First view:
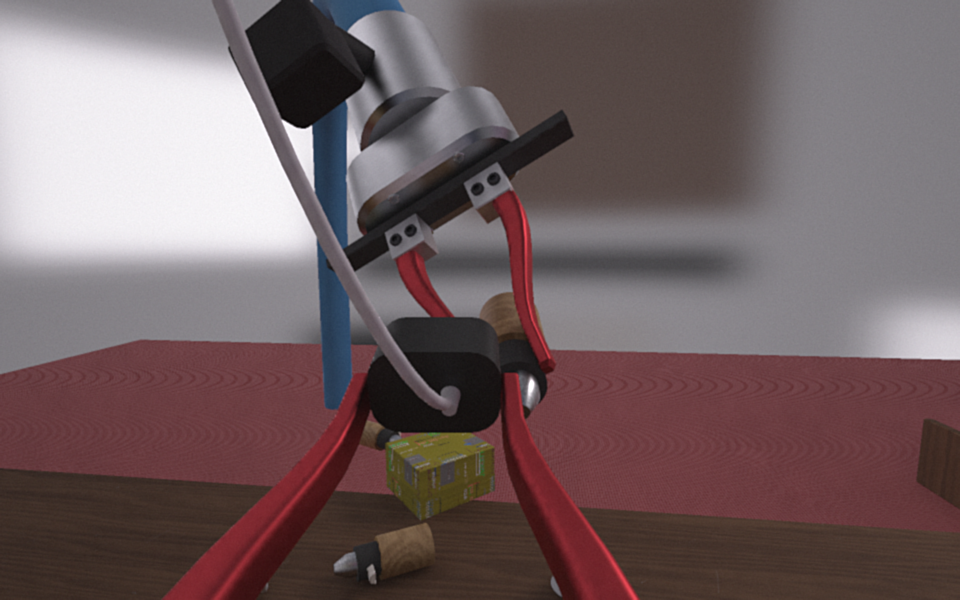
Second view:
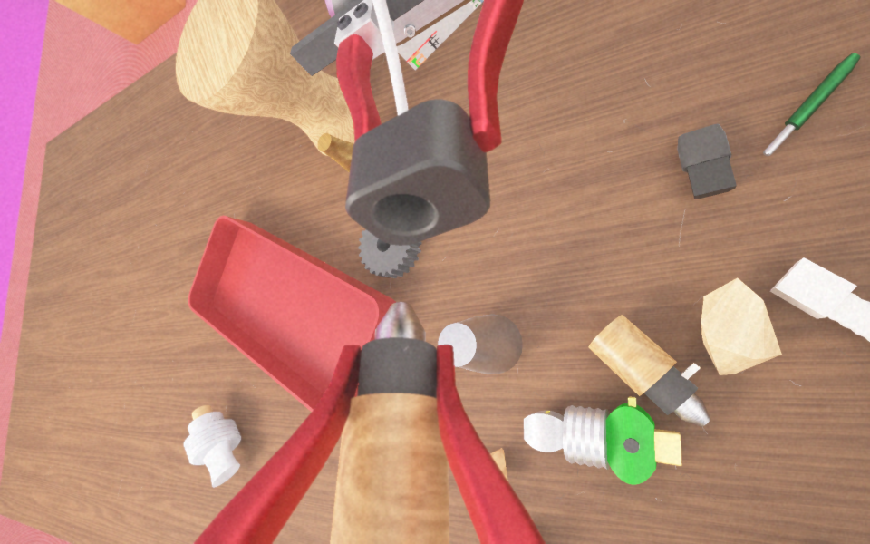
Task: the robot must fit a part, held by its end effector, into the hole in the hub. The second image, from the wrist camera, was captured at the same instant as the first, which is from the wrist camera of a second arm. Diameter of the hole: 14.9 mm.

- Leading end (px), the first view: [520, 412]
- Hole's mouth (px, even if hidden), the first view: [454, 353]
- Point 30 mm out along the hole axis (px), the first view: [458, 307]
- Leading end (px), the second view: [401, 306]
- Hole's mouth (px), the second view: [404, 216]
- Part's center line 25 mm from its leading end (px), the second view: [397, 391]
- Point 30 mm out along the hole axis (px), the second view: [399, 335]
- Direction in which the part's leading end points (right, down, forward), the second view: [0.00, -0.87, 0.50]
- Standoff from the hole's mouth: 8 mm
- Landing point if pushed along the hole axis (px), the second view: [402, 282]
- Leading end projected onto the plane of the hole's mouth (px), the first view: [522, 429]
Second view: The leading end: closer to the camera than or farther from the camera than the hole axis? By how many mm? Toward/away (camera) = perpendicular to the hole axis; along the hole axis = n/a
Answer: 34 mm farther
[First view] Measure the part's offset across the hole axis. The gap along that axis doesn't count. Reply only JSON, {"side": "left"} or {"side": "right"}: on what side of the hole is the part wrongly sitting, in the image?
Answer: {"side": "right"}
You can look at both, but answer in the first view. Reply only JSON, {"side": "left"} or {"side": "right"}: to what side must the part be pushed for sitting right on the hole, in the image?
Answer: {"side": "left"}
